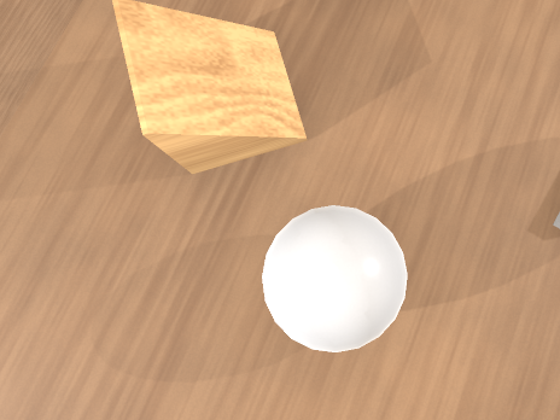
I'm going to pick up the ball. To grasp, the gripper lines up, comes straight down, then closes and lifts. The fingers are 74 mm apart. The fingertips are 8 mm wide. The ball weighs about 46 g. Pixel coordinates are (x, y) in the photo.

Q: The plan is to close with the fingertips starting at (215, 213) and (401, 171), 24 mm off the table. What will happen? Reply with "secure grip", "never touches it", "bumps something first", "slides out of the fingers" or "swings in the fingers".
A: never touches it
